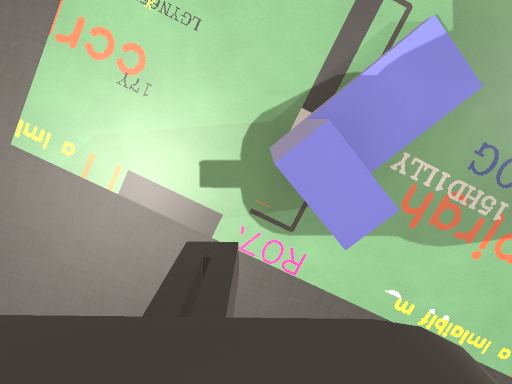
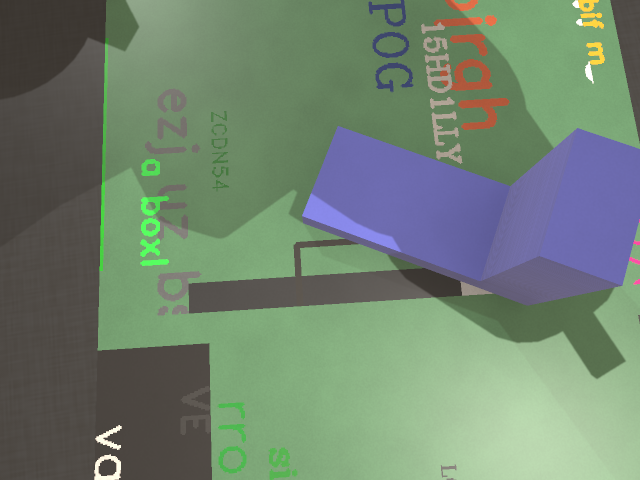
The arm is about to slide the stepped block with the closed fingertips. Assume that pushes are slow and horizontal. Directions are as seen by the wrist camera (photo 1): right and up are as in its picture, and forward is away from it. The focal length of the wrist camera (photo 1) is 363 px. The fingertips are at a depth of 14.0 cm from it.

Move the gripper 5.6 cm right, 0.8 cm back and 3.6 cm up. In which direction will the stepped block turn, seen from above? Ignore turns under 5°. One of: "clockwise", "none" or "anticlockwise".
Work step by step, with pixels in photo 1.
The push goes from (213, 258) to (363, 162).
In photo 1, it goes mostly right.
The center of mass is at (348, 145). Projected to the push's height, it's at (374, 154).
The push's line passes through the center of mass.
Pushing right, through the center of mass, slides it with almost no turn.
Answer: none

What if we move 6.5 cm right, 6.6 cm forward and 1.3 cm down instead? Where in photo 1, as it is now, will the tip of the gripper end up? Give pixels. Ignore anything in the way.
(340, 260)

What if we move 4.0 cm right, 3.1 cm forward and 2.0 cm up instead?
(305, 204)

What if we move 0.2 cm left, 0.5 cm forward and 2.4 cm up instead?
(209, 195)
